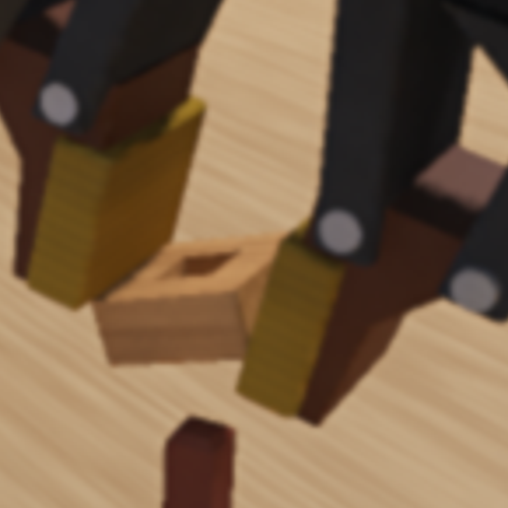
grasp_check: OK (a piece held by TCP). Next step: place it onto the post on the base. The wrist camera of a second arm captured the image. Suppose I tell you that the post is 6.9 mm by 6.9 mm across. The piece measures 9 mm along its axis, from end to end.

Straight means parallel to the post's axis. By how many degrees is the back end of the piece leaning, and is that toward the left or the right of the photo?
16.7°, toward the left.
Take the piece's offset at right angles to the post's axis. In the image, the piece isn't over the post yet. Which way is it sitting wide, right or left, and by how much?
Right, 1.2 mm
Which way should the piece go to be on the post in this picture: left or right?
left
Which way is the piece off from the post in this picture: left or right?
right
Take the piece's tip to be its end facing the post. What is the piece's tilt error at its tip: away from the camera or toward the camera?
The tip is off by 8.2° toward the camera.
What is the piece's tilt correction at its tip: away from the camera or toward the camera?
The tip needs 8.2° away from the camera.
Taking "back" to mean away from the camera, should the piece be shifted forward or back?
forward
